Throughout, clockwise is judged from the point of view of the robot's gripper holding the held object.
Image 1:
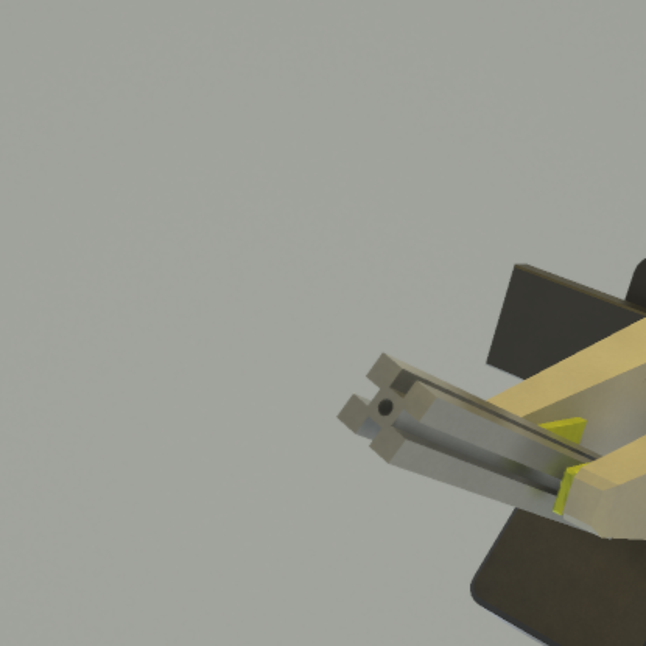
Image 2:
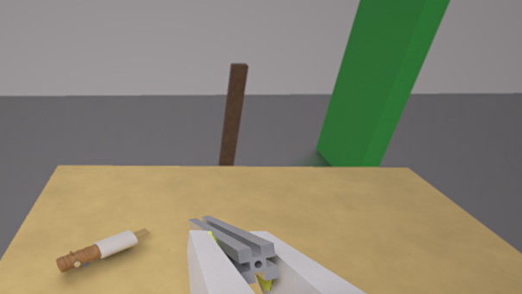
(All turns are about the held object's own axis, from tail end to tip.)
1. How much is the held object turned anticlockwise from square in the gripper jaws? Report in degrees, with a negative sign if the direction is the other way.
+13
